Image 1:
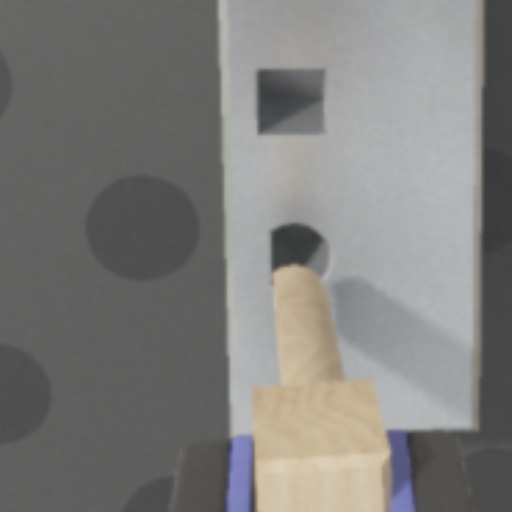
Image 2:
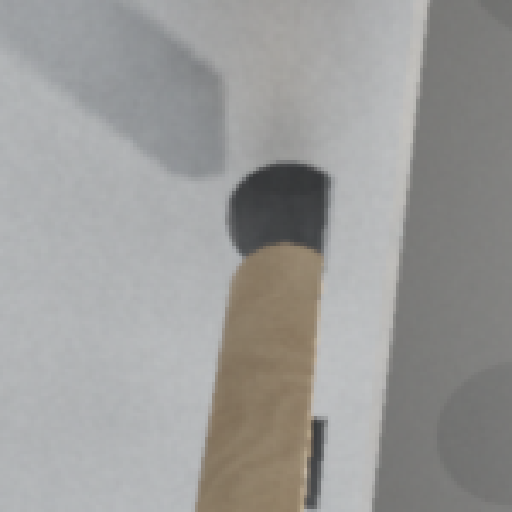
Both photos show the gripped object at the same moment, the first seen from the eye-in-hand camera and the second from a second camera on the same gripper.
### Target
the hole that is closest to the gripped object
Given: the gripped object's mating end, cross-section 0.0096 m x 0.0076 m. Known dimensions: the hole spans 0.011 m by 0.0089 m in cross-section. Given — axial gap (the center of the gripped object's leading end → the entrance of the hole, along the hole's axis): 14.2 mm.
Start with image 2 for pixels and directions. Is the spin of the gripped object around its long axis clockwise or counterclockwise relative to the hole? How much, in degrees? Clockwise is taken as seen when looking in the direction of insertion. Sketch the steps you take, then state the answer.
Across its tip, its midline runs from (241, 291) to (334, 298)
Matched to the hole, that would run from (241, 290) to (333, 299)
So it's rolled about 1° counterclockwise
Final answer: counterclockwise, 1°
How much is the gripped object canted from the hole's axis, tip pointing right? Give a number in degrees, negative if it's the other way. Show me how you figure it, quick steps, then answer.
Tip at (287, 294)
20 mm back along its center line: (270, 442)
If it were straight, that would be at (283, 419)
The difference has a component of 11.6 px left
At about 13.62 px/mm, that's 11.6 / 13.62 = 0.9 mm
Its back end leans asin(0.9 / 20) = 3° that way, so its tip points right
Final answer: 3
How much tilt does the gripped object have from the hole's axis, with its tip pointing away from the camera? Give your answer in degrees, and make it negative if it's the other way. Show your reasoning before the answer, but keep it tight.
Tip at (287, 294)
20 mm back along its center line: (270, 442)
If it were straight, that would be at (283, 419)
The difference has a component of 24.5 px away from the camera
At about 11.69 px/mm, that's 24.5 / 11.69 = 2.1 mm
Its back end leans asin(2.1 / 20) = 6° that way, so its tip points toward the camera
Final answer: -6
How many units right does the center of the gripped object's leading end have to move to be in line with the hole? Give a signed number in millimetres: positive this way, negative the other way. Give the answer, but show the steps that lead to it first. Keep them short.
Tip at (287, 294), hole at (288, 221)
Gap along the axis ≈ 14.2 mm
Pushed straight in, it lands at (290, 221)
Its miss has a component of 2.3 px right
Scale that way ≈ 11.45 px/mm
Offset = 2.3 / 11.45 = 0.2 mm
Final answer: -0.2
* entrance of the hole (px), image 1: (294, 258)
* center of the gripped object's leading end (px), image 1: (293, 298)
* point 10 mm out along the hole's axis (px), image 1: (294, 286)
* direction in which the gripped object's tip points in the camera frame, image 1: [-0.08, -0.13, 0.99]
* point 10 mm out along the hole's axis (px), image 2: (286, 272)
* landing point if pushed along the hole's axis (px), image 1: (292, 259)
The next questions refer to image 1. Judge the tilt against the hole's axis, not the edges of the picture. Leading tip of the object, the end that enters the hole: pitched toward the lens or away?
Away
